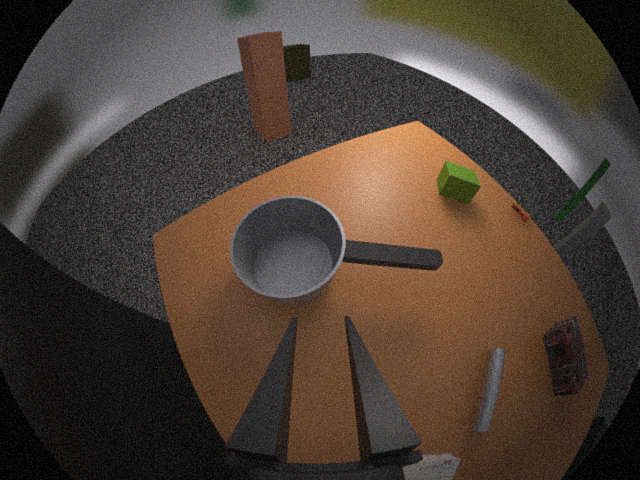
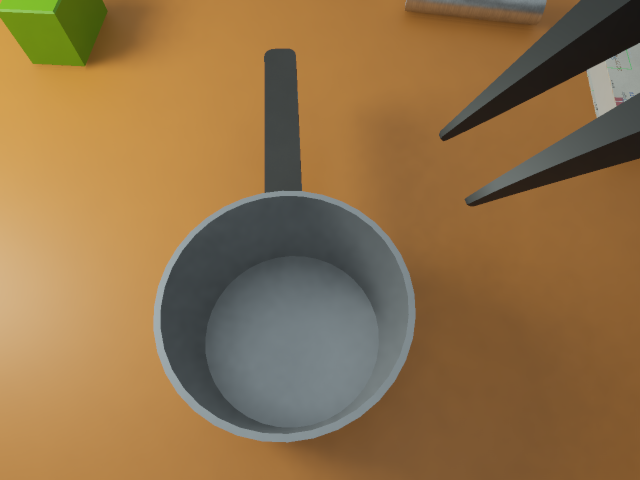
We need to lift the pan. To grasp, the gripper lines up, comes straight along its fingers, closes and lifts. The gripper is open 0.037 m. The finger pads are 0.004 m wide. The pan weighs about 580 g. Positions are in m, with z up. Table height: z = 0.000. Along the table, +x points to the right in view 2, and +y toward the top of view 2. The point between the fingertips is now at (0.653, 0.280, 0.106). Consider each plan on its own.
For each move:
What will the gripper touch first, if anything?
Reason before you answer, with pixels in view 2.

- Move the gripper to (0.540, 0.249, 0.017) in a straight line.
Path of the gripper's tip: (453, 169) to (247, 291)
Height above the table: 0.106 m to 0.017 m
After 0.069 m, a finger hits the pan at (336, 204).
Answer: The pan

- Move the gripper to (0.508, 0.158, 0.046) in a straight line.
Path of the gripper's tip: (453, 169) to (161, 442)
Height above the table: 0.106 m to 0.046 m
After 0.152 m, a finger hits the pan at (233, 423).
Answer: The pan
